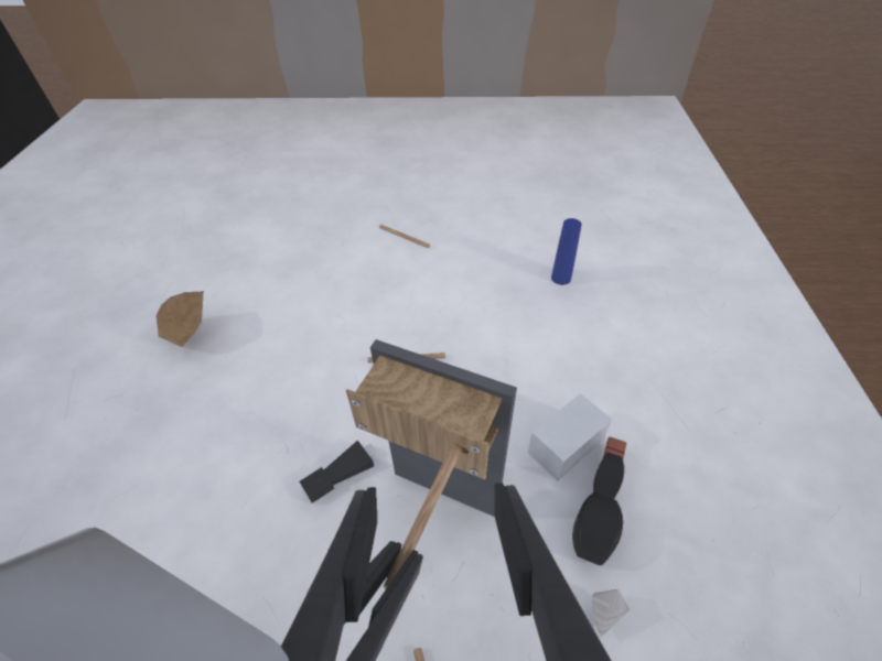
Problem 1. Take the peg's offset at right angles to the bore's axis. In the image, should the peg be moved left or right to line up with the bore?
Right
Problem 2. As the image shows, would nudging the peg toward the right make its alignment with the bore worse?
No
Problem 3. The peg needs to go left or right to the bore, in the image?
Right
